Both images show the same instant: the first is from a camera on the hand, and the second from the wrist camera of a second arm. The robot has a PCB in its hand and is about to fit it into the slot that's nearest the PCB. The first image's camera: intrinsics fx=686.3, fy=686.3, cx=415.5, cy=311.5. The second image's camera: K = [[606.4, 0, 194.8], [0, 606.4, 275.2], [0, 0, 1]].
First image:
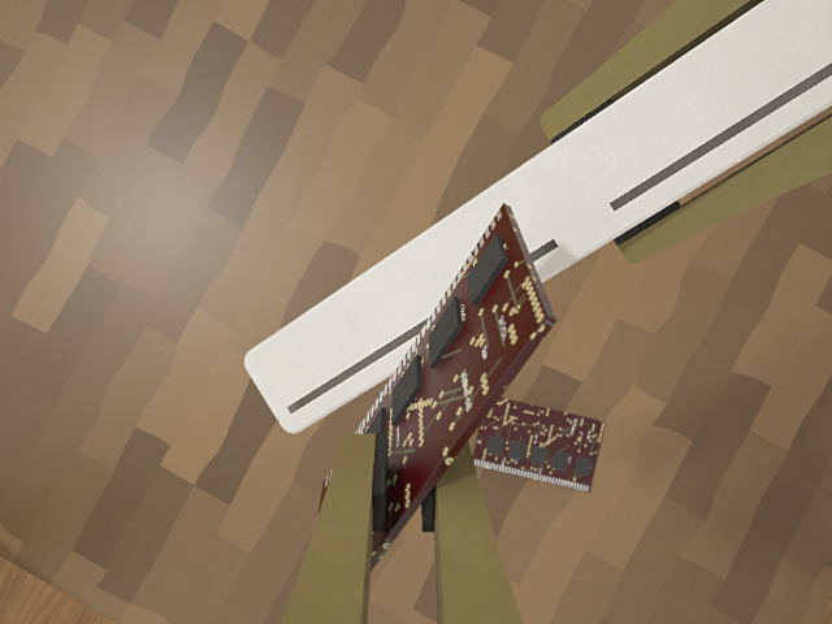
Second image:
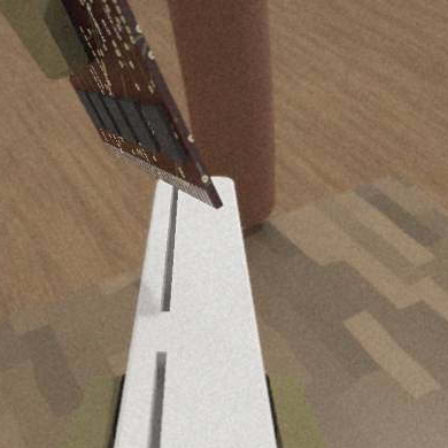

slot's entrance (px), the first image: (412, 332)
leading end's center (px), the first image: (407, 358)
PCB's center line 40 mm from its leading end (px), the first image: (406, 490)
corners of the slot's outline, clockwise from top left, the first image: (290, 404), (548, 241), (553, 249), (294, 411)
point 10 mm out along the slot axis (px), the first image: (400, 340)
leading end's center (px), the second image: (153, 173)
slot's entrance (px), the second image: (171, 232)
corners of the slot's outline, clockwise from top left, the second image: (172, 182), (178, 182), (170, 308), (160, 308)
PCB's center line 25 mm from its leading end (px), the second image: (102, 76)
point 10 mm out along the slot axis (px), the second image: (170, 195)
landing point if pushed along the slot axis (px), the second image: (155, 234)
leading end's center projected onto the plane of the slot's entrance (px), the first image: (427, 343)
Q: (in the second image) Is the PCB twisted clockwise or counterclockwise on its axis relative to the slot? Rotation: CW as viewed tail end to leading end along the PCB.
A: counterclockwise
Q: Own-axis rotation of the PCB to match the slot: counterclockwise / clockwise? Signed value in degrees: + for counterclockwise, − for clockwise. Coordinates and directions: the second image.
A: -25
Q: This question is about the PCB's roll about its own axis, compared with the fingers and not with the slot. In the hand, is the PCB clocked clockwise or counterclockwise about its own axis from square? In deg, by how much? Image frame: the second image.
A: clockwise, 28°
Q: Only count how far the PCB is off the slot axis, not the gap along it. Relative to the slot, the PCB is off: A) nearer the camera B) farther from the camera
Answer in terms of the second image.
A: A
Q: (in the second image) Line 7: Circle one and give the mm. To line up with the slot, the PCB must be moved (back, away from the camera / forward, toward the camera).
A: Back, away from the camera, 1.3 mm
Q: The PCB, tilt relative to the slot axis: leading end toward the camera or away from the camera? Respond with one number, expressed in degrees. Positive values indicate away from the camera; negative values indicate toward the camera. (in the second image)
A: +1
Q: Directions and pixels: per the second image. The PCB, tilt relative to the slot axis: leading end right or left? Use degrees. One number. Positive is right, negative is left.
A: +25
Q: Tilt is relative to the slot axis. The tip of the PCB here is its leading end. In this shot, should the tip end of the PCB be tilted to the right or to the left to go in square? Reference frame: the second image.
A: It should be tilted to the left.
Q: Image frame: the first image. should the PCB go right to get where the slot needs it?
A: no
